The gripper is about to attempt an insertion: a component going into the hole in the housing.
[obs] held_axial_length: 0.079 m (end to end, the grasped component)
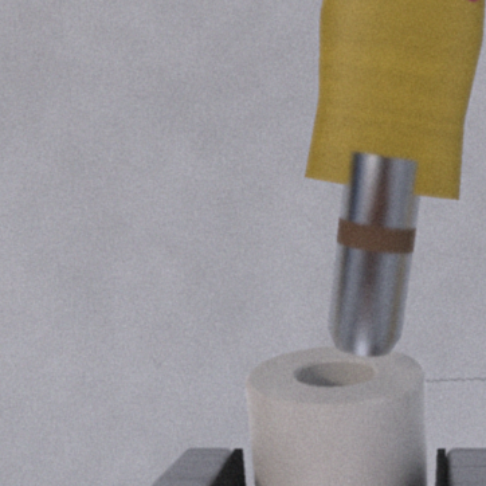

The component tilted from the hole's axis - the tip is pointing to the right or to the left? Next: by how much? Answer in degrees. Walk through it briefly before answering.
Tip at (362, 348)
20 mm back along its center line: (387, 140)
If it were straight, that would be at (354, 138)
The difference has a component of 34.2 px to the right
At about 10.95 px/mm, that's 34.2 / 10.95 = 3.1 mm
Its tail end leans asin(3.1 / 20) = 9° that way, so its tip points to the left
Final answer: 9° left
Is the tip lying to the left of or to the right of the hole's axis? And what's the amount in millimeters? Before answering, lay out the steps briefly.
Tip at (362, 348), hole at (336, 372)
Gap along the axis ≈ 3.9 mm
Pushed straight in, it lands at (364, 385)
Its miss has a component of 27.4 px to the right
Scale that way ≈ 9.77 px/mm
Offset = 27.4 / 9.77 = 2.8 mm
Final answer: 2.8 mm right
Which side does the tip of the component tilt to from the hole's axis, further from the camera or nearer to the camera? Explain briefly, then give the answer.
If it were straight, the component would be seen about 72° from end-on
It's seen about 75° from end-on
Its tail end leans 75 - 72 = 3° further from the camera, so its tip points nearer to the camera
Final answer: nearer
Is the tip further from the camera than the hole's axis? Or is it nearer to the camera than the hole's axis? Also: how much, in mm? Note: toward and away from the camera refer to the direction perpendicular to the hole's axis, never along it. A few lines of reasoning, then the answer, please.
Tip at (362, 348), hole at (336, 372)
Gap along the axis ≈ 3.9 mm
Pushed straight in, it lands at (364, 385)
Its miss has a component of 14.3 px nearer to the camera
Scale that way ≈ 3.32 px/mm
Offset = 14.3 / 3.32 = 4.3 mm
Final answer: 4.3 mm nearer
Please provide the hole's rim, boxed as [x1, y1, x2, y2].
[296, 359, 375, 385]
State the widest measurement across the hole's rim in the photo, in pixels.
80
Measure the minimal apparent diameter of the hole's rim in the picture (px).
26
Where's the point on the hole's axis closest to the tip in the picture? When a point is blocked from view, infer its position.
(334, 336)
